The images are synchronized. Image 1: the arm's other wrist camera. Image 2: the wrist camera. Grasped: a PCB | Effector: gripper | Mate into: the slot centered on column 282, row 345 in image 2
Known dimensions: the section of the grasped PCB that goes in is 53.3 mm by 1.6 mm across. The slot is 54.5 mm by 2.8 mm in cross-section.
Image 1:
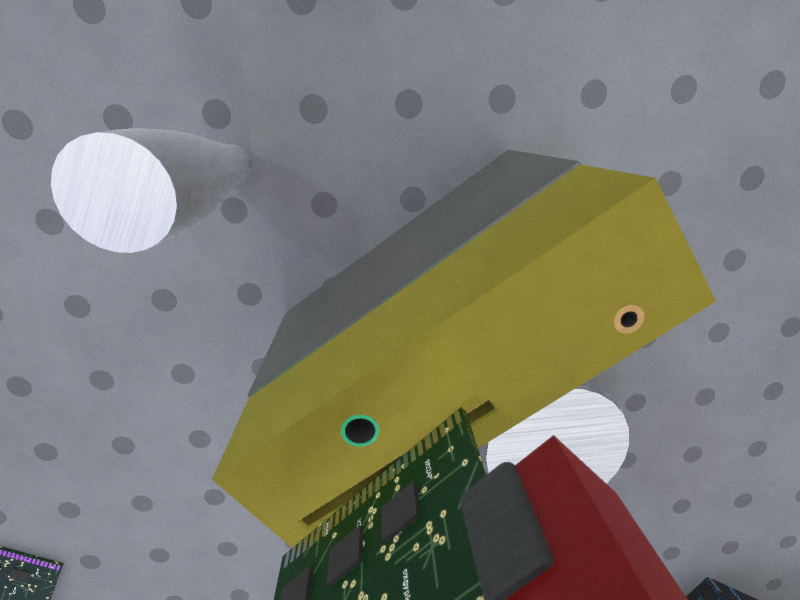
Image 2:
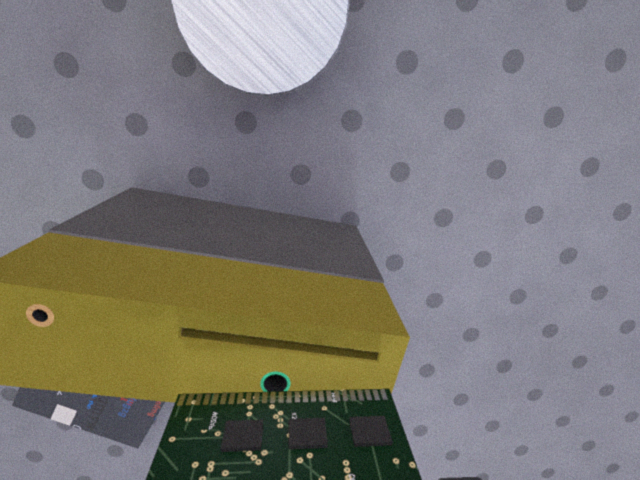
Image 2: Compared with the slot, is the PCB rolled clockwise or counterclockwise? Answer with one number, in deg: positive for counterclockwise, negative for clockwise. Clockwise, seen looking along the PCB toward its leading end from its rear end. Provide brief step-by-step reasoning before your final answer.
Across its leading end, its midline runs from (181, 395) to (386, 390)
Matched to the slot, that would run from (181, 382) to (383, 402)
So it's rolled about 9° counterclockwise
So: +9

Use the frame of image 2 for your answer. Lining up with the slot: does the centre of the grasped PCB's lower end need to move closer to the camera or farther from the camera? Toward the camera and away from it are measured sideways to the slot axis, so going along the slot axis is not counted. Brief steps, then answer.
Image 2: leading end at (286, 393), slot at (282, 345)
Image 1: leading end at (369, 487), slot at (394, 467)
Let g be the gap along the axis, d the offset away from image 2's camera, and s the offset to the right in image 2
s ≈ 1.5 mm
In image 2 it looks 11.6 mm out along the axis: 0.59 g + 0.8 d - 0.01 s = 11.6
In image 1 it looks 3.5 mm out along the axis: 0.66 g - 0.57 d + 0.49 s = 3.5
Solving: g = 10.2 mm, d = 7.0 mm
So: closer
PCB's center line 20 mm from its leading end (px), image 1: (368, 578)
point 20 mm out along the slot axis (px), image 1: (399, 541)
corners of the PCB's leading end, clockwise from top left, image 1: (284, 553), (458, 408), (463, 413), (290, 557)
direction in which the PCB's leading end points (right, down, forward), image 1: [-0.06, -0.36, 0.93]
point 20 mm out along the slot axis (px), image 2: (280, 401)
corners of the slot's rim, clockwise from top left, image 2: (181, 328), (379, 353), (376, 361), (180, 337)
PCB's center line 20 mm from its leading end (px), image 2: (286, 464)
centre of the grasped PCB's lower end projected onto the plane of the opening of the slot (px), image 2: (287, 366)
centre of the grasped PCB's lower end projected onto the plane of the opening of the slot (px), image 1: (369, 454)

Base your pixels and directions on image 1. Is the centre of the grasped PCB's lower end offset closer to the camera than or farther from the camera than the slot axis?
closer

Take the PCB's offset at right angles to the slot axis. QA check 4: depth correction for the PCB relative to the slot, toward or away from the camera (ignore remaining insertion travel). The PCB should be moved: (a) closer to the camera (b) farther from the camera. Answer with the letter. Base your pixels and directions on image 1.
b
